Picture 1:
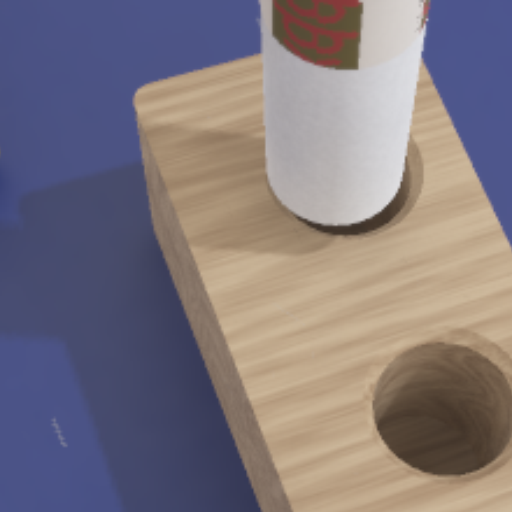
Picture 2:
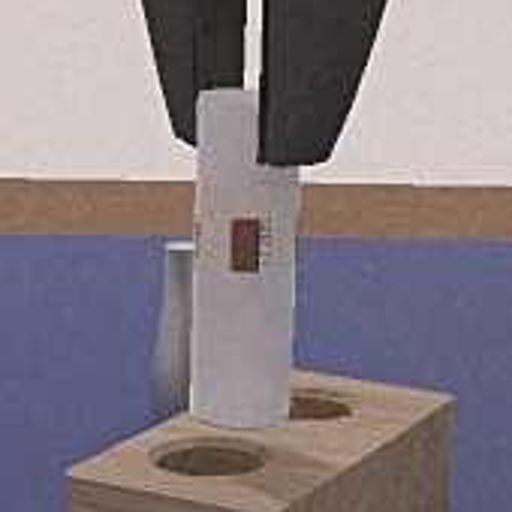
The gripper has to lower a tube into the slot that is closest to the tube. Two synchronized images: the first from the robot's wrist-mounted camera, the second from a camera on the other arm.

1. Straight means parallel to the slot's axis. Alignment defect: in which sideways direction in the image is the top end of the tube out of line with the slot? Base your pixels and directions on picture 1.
Left

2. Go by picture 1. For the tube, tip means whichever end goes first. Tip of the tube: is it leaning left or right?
Right.

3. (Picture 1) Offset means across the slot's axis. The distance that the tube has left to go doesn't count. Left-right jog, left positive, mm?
-1.3 mm

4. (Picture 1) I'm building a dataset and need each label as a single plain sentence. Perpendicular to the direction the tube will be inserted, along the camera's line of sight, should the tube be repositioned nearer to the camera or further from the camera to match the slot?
It should be repositioned further from the camera.

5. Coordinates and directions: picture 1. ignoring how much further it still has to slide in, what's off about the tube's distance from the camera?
it's too close
